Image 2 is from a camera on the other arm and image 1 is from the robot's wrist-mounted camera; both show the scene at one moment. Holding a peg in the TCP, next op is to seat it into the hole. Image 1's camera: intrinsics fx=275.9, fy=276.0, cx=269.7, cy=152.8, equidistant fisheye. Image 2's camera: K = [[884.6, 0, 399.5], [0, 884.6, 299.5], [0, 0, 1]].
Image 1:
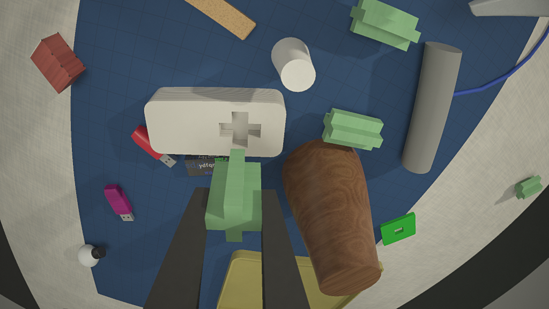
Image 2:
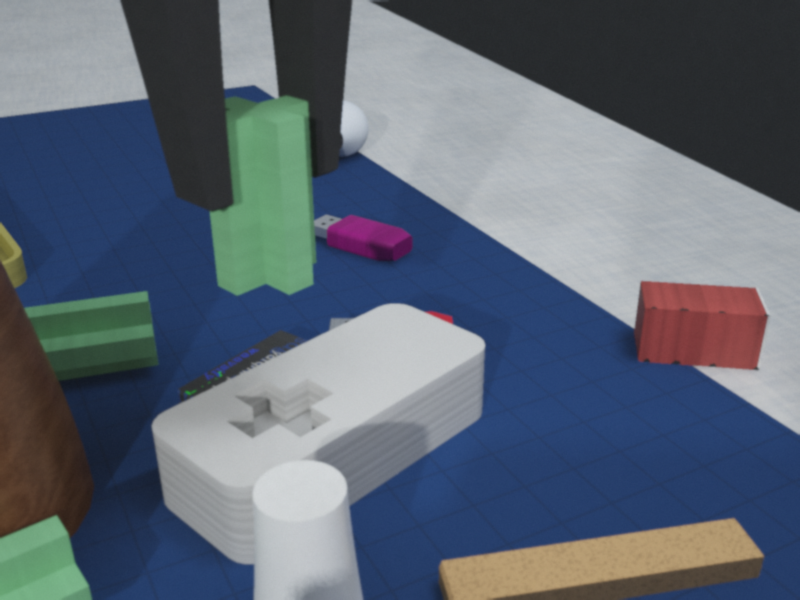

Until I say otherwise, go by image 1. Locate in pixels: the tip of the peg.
(237, 167)

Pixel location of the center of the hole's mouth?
(239, 130)

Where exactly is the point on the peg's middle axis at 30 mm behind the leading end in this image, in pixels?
(234, 211)

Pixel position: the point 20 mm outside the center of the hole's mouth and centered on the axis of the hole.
(238, 148)

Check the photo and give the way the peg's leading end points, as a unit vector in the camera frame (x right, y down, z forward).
[-0.04, -0.58, 0.82]

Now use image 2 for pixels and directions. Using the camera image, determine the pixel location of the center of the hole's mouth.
(281, 407)

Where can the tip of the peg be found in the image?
(268, 273)

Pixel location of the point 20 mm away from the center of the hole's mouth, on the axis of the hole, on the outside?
(275, 336)

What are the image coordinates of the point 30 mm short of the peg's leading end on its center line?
(257, 146)

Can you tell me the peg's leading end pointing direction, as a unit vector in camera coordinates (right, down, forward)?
[0.00, 0.88, 0.47]

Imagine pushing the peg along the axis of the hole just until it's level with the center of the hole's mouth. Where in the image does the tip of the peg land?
(279, 409)

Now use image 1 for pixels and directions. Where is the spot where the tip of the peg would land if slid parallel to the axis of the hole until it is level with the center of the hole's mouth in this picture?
(241, 129)

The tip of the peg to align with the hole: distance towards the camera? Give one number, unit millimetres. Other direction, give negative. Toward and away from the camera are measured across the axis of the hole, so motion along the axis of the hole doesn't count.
-0.5

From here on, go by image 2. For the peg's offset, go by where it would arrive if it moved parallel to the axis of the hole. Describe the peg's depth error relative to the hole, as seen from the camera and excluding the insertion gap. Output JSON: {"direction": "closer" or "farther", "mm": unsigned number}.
{"direction": "closer", "mm": 0.9}

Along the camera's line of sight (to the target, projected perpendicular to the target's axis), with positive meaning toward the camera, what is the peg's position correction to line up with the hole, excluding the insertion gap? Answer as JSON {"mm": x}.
{"mm": -0.9}
